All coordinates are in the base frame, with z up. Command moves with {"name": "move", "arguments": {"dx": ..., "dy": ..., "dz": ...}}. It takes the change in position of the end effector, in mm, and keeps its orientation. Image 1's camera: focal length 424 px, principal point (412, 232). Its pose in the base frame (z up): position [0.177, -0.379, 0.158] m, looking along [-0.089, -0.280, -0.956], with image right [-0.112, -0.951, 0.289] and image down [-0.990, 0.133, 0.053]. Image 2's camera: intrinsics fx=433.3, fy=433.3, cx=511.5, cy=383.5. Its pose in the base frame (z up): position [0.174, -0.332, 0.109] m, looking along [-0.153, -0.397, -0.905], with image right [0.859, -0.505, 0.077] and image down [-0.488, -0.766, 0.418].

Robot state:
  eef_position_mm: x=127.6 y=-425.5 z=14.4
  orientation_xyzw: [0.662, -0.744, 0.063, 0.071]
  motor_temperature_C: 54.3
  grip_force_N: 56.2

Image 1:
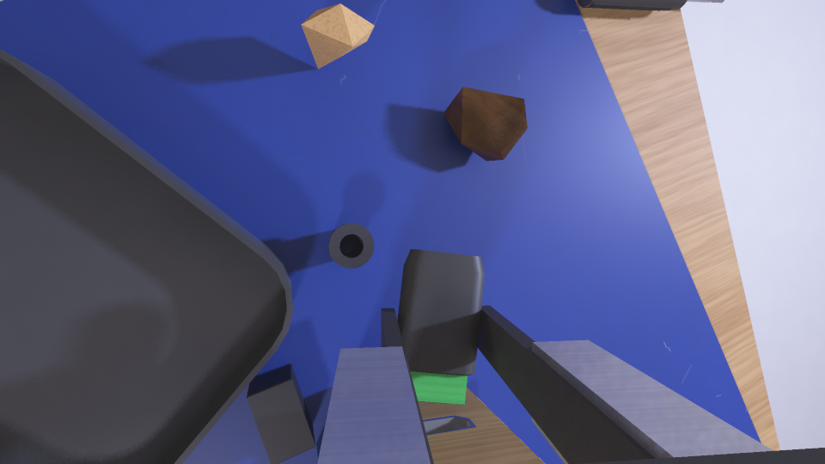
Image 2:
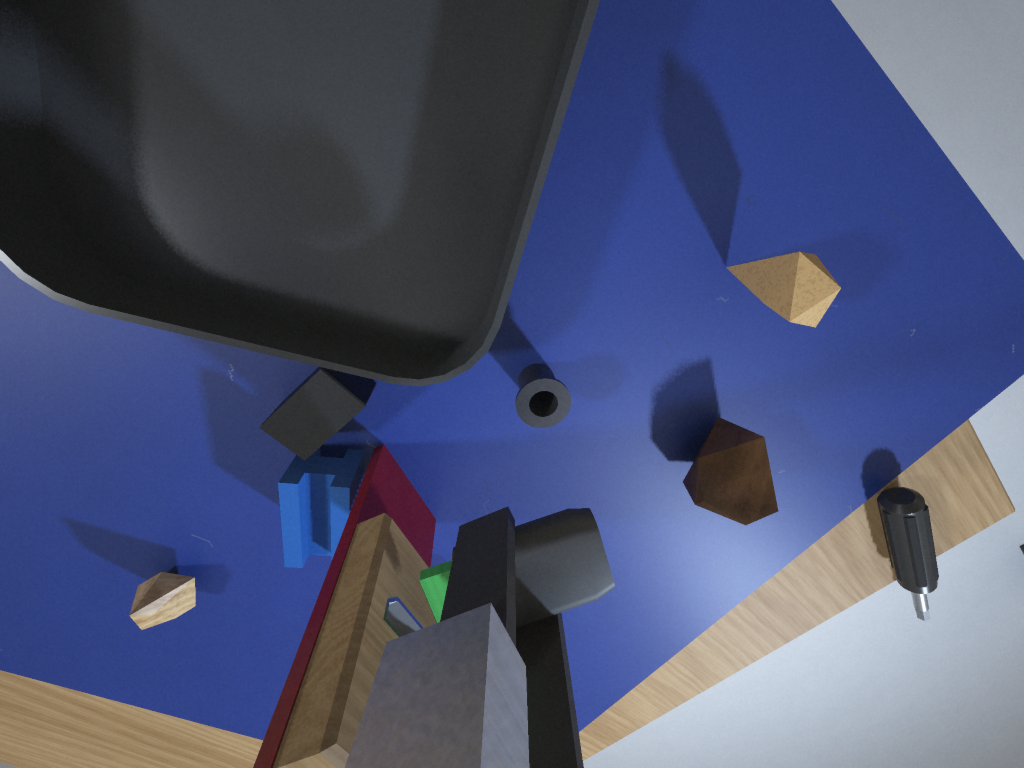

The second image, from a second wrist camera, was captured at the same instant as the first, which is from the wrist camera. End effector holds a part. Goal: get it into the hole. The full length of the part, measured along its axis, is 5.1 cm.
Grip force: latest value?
56.2 N
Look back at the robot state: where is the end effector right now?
x=127.6 y=-425.5 z=14.4
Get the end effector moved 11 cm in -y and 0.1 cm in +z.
{"name": "move", "arguments": {"dx": 0.0, "dy": -110.0, "dz": 1.0}}
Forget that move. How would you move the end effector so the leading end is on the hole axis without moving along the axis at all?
{"name": "move", "arguments": {"dx": -0.1, "dy": -0.4, "dz": 5.1}}
